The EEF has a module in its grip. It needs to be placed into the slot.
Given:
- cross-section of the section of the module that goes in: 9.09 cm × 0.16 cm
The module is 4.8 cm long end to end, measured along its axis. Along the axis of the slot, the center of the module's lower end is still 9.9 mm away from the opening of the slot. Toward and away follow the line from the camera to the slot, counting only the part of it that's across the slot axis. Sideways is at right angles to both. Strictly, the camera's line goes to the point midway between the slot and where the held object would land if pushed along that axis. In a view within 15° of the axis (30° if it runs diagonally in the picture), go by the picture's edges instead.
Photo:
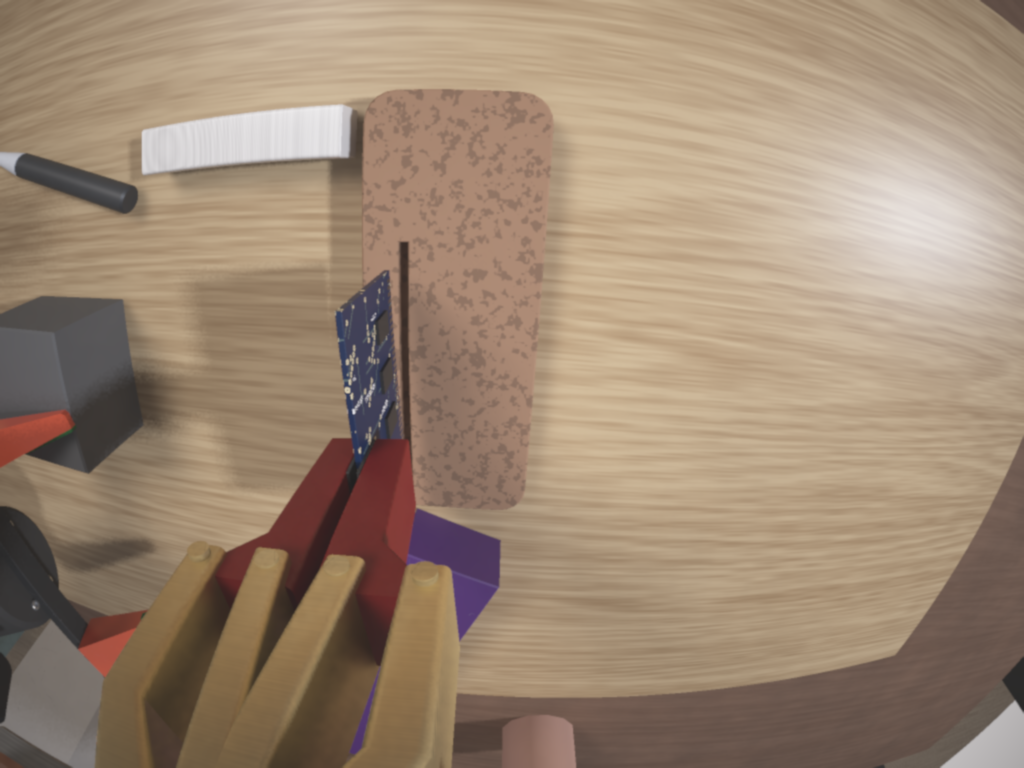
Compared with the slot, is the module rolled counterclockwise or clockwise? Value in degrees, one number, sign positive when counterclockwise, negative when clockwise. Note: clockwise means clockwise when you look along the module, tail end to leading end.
+3
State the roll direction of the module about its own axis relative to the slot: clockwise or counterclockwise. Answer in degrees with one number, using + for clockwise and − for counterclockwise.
-3
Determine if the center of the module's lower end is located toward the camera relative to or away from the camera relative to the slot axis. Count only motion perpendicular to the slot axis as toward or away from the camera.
Away
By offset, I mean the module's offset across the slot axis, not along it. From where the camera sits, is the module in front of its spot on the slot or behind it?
behind
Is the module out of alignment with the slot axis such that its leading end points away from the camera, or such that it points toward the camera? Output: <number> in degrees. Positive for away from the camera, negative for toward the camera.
+1
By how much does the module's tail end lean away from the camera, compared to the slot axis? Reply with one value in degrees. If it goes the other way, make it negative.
-1
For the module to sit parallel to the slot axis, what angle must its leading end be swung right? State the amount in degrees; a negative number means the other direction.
+1
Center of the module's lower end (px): (398, 409)
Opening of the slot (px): (404, 380)
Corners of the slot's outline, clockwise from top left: (398, 244), (408, 244), (413, 491), (405, 491)
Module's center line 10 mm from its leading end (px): (392, 424)
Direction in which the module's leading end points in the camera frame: [-0.02, -0.39, 0.92]
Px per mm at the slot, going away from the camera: 2.7
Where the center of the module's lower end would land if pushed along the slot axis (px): (404, 397)
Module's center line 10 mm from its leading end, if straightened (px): (391, 424)
